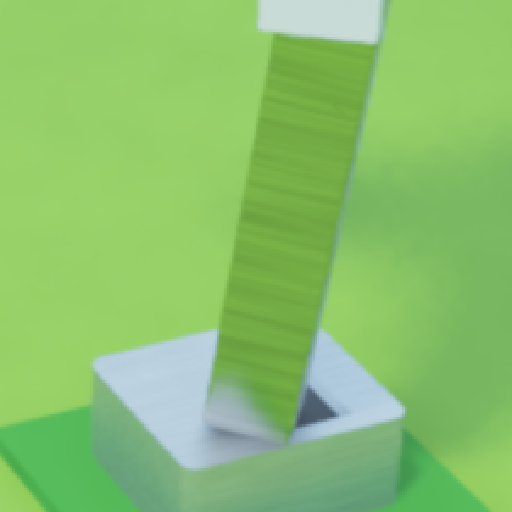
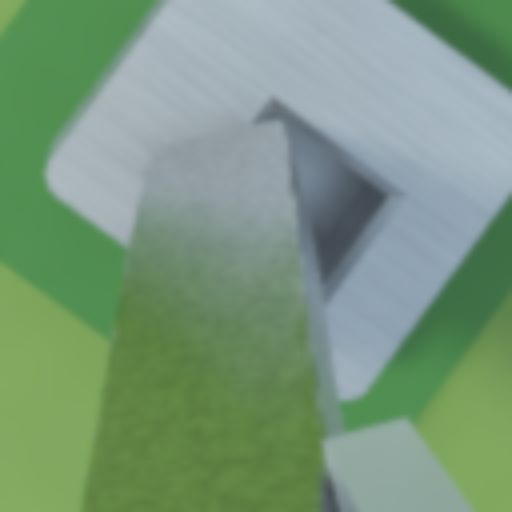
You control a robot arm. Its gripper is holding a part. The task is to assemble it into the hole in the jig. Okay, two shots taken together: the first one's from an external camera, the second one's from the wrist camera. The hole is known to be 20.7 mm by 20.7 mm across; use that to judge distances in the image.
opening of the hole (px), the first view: [278, 399]
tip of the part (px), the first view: [254, 405]
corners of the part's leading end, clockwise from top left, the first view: [219, 366], [307, 388], [289, 445], [200, 423]
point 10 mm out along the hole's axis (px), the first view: [280, 361]
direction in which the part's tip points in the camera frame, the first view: [-0.12, 0.73, 0.68]
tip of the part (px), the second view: [230, 202]
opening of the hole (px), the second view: [289, 213]
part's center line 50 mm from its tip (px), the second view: [230, 342]
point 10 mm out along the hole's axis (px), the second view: [298, 225]
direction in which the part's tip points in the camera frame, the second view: [0.04, -0.18, 0.98]
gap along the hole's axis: 2.6 mm
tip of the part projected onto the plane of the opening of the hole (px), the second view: [228, 199]
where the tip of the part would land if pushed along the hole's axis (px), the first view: [253, 415]
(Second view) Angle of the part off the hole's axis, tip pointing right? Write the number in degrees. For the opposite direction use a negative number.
5
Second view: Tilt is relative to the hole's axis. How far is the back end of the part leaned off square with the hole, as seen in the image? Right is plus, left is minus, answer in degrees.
-5°
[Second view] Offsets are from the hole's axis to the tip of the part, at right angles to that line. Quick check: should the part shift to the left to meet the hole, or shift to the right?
It should shift to the right.
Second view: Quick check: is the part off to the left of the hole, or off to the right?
It's off to the left.
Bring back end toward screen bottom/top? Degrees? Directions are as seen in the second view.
Toward screen top, 9°
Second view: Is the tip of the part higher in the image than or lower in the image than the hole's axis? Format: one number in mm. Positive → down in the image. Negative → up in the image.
-2.0
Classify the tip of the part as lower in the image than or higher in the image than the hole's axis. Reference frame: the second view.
higher
